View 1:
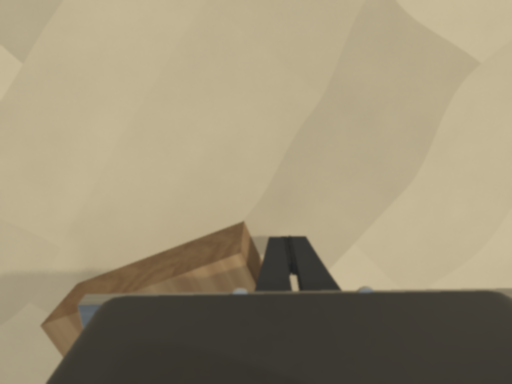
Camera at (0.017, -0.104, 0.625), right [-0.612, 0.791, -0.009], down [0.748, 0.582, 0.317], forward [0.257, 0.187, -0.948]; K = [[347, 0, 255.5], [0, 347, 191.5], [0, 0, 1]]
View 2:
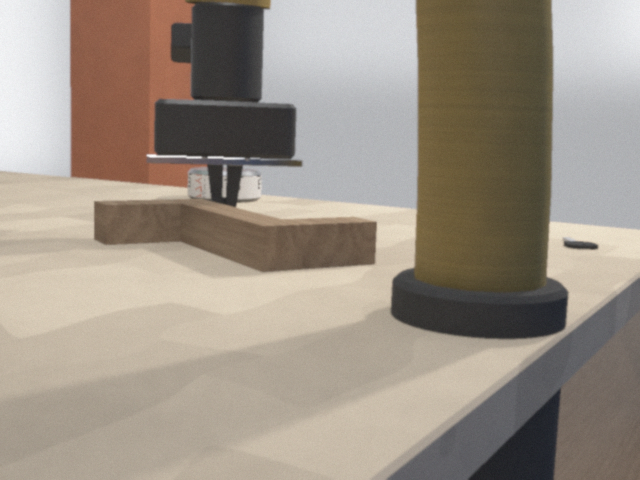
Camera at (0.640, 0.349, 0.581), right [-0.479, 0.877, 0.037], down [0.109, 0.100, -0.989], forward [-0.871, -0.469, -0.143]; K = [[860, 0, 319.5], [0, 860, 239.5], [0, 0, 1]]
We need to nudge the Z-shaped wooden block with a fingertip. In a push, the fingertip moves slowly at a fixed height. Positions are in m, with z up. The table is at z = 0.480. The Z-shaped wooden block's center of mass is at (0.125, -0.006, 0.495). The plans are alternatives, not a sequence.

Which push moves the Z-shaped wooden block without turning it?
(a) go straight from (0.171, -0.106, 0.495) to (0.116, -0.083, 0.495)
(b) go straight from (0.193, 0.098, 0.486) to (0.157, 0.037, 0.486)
(b)
